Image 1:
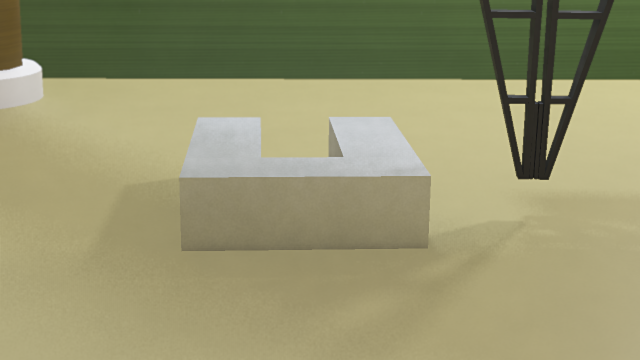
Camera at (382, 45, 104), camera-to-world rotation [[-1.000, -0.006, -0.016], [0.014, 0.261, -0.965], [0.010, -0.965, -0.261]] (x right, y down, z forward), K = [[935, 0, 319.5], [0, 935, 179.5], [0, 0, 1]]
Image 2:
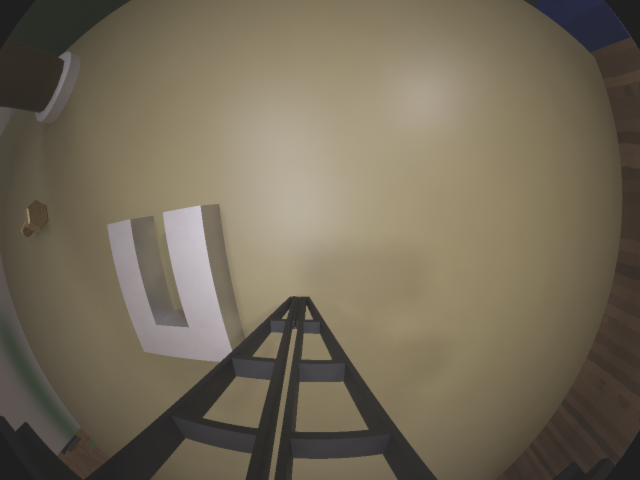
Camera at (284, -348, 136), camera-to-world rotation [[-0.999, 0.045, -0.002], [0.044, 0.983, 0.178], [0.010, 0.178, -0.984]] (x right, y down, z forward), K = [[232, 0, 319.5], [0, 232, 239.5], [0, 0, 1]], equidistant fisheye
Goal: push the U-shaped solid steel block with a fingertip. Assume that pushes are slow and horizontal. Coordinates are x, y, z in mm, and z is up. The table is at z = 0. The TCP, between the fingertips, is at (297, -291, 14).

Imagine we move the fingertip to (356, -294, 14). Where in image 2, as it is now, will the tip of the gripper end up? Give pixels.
(206, 295)

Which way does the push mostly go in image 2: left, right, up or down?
left

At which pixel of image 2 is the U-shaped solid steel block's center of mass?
(173, 293)

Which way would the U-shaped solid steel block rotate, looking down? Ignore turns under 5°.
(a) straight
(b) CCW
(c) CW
a
